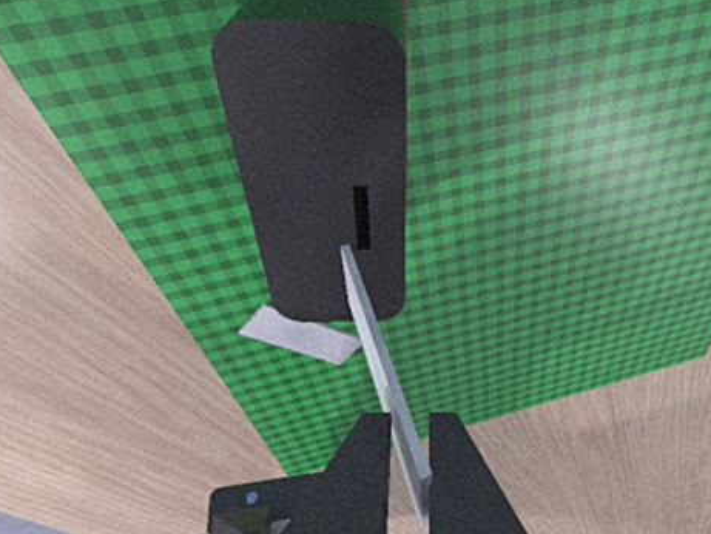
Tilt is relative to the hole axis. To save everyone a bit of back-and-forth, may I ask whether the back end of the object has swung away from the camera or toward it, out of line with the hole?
Toward
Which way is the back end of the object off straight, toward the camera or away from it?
Toward the camera, by 3°.
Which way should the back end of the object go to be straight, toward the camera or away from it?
Away from the camera, by 3°.
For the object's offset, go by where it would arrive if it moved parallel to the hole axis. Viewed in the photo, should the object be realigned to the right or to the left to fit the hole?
Right
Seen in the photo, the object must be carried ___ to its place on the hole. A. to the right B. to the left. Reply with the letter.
A
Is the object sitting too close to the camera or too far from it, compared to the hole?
Too far
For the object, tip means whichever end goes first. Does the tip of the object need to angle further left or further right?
Further right
